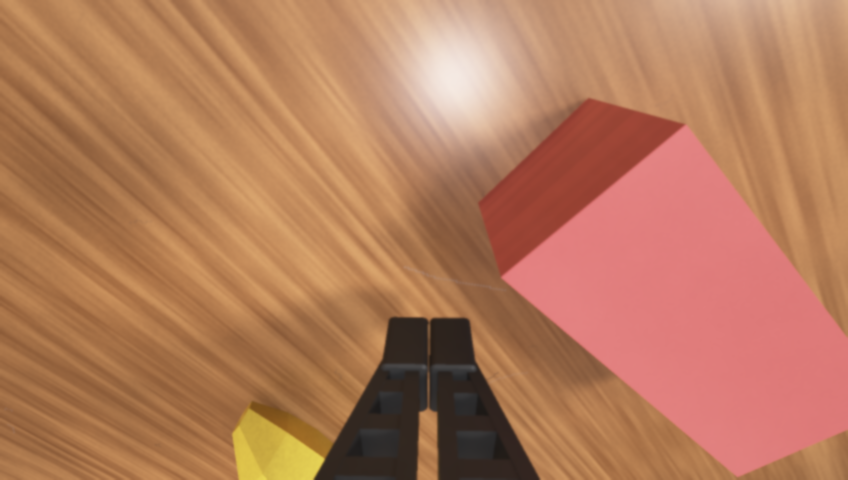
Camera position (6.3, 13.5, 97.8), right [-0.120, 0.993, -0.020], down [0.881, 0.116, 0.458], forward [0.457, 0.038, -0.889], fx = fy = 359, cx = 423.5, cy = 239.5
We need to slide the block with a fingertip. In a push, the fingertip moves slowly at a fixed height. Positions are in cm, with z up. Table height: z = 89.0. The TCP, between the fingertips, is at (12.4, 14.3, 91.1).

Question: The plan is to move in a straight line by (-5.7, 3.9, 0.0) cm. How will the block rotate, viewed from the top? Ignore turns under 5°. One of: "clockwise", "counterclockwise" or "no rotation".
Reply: clockwise
